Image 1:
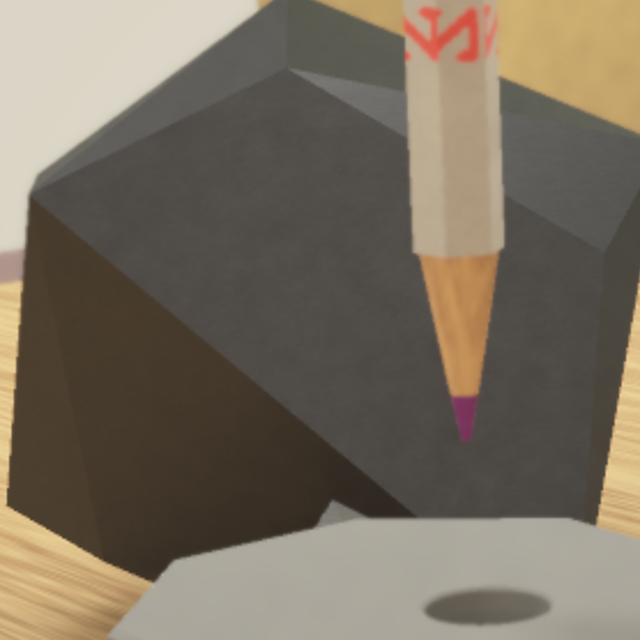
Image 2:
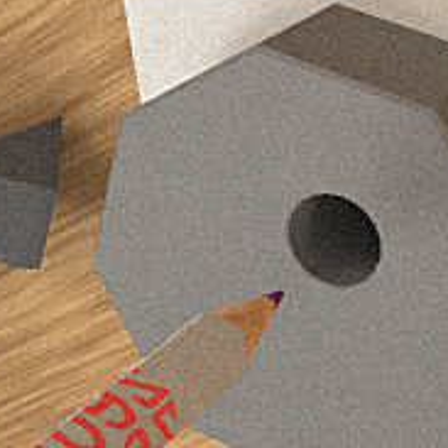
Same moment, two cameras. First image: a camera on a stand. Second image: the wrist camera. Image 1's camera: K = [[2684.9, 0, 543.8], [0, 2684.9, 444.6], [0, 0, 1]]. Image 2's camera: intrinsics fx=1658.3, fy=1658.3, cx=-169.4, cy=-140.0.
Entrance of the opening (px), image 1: [487, 605]
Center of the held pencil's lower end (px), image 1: [466, 440]
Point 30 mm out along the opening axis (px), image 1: [473, 252]
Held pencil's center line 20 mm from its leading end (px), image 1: [457, 200]
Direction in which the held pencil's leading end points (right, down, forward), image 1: [0.03, 0.97, 0.24]
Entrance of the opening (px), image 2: [333, 240]
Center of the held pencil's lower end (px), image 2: [280, 293]
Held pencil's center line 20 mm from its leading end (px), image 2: [197, 362]
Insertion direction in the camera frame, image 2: [0.61, -0.13, 0.78]
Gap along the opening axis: 14.3 mm
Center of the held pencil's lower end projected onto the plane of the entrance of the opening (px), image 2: [331, 251]
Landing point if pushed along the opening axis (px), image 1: [472, 605]

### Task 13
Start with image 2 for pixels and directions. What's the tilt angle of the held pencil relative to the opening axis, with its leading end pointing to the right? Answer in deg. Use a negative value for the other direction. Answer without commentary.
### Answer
0

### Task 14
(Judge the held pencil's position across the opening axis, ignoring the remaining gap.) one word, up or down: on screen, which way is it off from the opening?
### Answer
down

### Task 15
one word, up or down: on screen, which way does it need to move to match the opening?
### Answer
up
